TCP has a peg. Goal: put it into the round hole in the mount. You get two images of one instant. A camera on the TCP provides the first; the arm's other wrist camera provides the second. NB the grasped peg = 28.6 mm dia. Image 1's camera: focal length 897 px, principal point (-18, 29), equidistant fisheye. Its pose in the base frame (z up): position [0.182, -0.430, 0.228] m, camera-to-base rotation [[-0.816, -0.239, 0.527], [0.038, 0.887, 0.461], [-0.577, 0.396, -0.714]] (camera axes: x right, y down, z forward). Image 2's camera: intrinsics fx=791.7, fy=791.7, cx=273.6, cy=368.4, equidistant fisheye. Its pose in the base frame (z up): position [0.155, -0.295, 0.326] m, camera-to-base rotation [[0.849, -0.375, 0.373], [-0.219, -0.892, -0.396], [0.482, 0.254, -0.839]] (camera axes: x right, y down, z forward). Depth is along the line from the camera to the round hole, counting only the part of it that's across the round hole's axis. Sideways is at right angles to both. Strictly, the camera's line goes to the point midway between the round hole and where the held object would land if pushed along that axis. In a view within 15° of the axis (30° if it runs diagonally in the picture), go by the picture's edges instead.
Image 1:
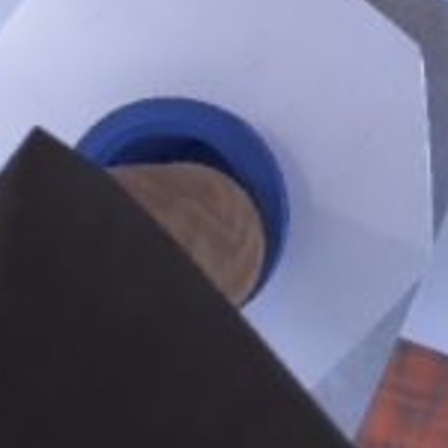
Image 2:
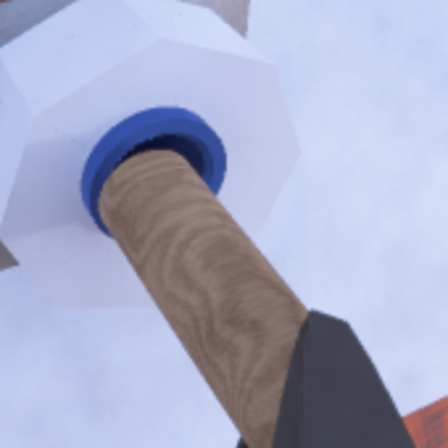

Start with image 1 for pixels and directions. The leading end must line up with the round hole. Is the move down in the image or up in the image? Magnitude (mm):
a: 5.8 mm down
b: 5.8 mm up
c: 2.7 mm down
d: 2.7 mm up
b
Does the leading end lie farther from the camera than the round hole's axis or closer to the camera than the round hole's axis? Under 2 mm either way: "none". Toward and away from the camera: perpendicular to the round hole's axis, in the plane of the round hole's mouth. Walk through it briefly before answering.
Image 1: leading end at (182, 245), round hole at (163, 217)
Image 2: leading end at (146, 193), round hole at (159, 184)
Let g be the gap along the axis, d the offset away from image 1's camera, and s the offset downward in image 1
s ≈ 5.8 mm
In image 1 it looks -2.2 mm out along the axis: 0.31 g + 0.95 d - 0.05 s = -2.2
In image 2 it looks -0.1 mm out along the axis: 0.68 g - 0.1 d - 0.72 s = -0.1
Solving: g = 5.4 mm, d = -3.8 mm
Answer: closer
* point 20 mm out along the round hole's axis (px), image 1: (124, 226)
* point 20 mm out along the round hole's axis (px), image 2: (190, 224)
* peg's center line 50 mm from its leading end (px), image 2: (231, 311)
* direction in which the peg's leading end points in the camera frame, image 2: [-0.50, -0.69, 0.52]
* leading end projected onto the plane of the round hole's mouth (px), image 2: (138, 183)
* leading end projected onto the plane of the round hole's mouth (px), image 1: (191, 242)
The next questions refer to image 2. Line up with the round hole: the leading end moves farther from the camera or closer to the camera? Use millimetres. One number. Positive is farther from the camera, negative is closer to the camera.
5.1
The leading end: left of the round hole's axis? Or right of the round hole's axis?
left
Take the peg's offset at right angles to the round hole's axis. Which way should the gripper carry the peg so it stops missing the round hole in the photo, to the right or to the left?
It should carry it to the right.
